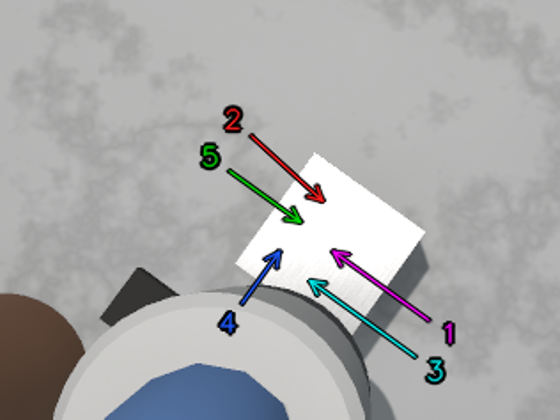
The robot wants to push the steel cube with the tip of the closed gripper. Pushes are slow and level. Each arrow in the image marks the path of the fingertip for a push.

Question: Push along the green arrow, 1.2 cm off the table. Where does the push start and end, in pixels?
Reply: From (229, 171) to (300, 221)

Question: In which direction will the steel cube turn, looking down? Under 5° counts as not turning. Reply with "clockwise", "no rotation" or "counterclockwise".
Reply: no rotation
